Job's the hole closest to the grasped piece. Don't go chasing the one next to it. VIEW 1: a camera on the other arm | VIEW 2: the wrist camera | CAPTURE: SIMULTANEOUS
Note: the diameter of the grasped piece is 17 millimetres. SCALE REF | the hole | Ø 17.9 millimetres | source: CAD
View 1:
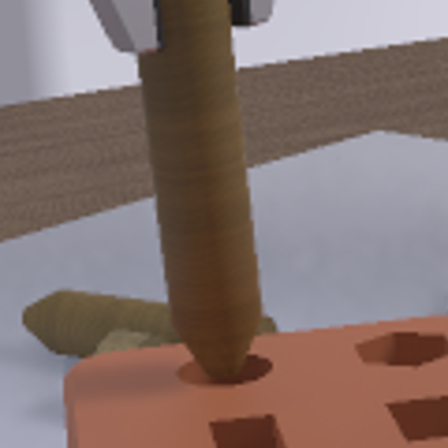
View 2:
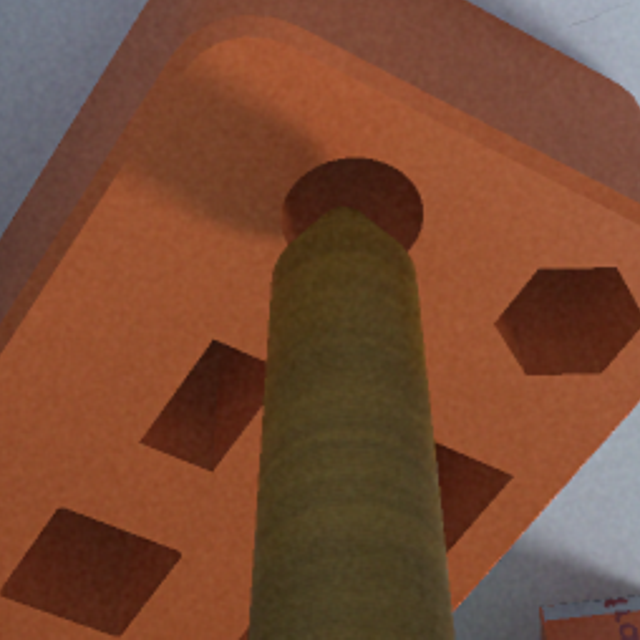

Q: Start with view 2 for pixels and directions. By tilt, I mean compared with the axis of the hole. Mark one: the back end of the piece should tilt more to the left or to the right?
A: right
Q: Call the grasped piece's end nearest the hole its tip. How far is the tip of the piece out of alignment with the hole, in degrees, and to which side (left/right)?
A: 2 degrees, right
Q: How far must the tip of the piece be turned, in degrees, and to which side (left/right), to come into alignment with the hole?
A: 2 degrees, left
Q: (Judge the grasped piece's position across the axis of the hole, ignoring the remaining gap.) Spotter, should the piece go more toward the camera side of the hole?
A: Yes
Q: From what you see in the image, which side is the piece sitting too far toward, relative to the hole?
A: The left
